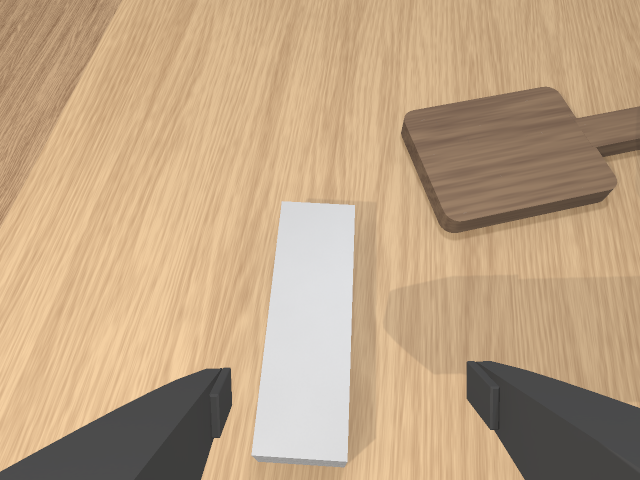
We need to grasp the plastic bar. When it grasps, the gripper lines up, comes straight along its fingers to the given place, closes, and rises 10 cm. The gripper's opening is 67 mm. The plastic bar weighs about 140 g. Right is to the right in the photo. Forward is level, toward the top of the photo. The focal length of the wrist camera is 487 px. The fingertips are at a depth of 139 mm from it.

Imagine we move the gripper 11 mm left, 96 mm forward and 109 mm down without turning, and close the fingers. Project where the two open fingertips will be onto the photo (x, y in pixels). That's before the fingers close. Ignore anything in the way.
(257, 260) and (373, 258)

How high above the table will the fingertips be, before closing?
10 mm

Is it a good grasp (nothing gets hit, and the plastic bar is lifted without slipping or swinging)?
Yes.
